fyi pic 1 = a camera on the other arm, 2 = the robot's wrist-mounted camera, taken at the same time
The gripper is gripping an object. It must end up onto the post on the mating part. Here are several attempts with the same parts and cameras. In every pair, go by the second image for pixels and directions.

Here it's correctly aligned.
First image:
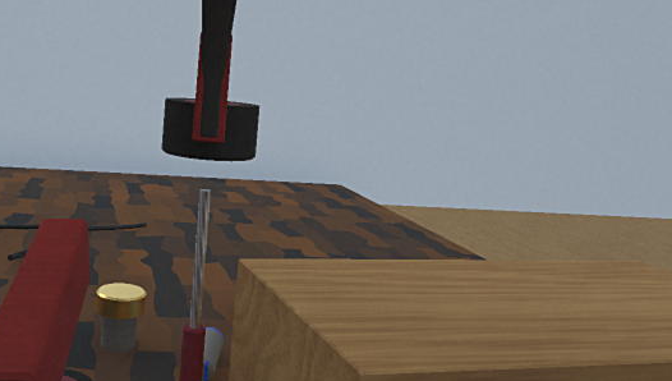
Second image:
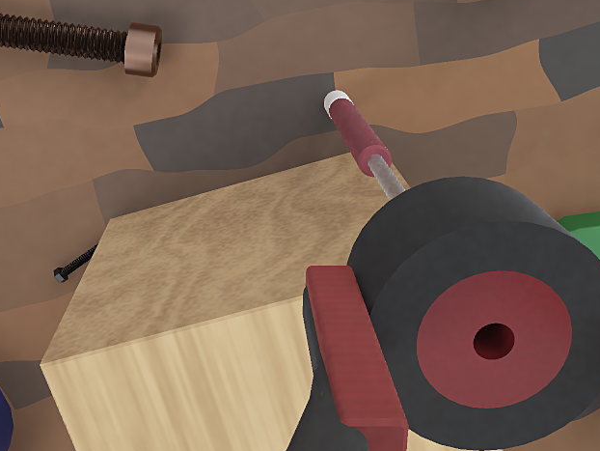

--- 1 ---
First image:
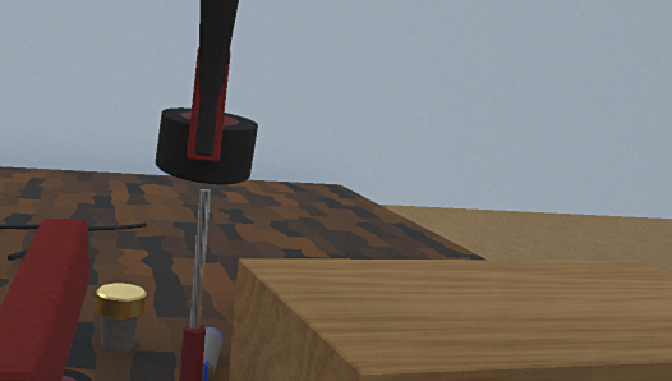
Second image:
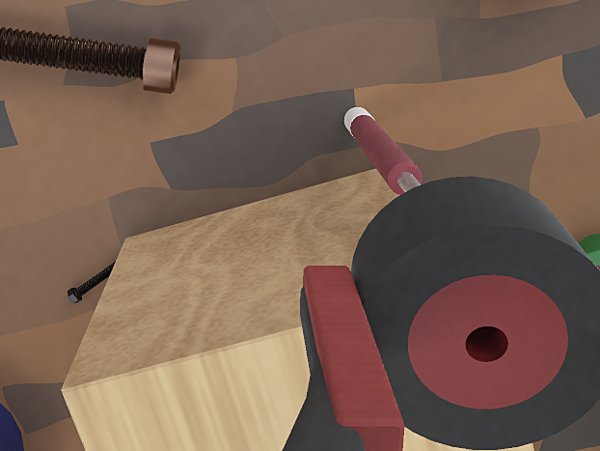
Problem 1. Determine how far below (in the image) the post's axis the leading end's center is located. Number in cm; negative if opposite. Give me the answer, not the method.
-0.15
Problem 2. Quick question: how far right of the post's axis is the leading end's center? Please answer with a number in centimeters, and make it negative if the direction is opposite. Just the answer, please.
-0.47
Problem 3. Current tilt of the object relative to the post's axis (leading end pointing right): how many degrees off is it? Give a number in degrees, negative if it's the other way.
+6
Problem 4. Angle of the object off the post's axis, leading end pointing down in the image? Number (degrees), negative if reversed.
-4
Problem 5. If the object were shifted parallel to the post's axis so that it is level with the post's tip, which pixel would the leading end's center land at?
(445, 256)
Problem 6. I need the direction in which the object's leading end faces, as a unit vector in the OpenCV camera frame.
[0.11, -0.31, 0.95]

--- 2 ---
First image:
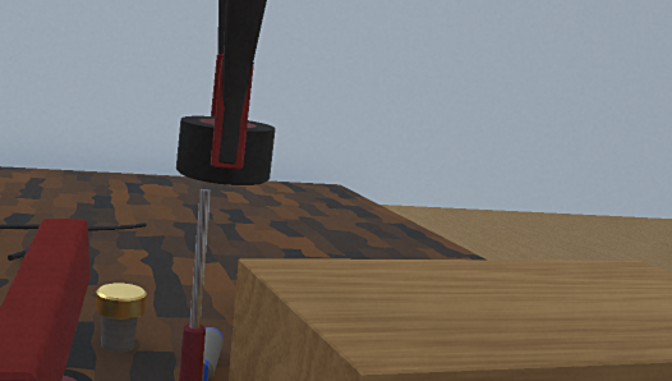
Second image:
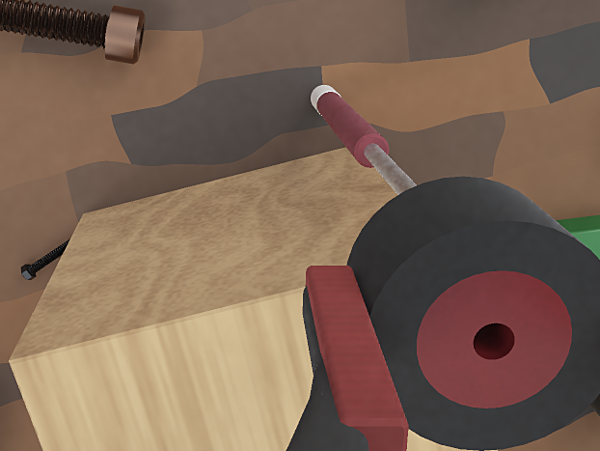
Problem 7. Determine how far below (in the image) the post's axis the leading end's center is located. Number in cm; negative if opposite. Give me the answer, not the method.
+0.52
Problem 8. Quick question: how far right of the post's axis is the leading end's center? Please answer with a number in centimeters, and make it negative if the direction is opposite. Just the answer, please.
-0.02
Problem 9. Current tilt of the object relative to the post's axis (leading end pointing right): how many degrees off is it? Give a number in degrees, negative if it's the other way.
+3
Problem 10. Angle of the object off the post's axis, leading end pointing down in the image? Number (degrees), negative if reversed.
-1
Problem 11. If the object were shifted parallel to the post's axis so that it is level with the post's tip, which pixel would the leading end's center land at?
(439, 261)
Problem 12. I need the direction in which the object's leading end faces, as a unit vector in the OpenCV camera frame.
[0.00, -0.27, 0.96]
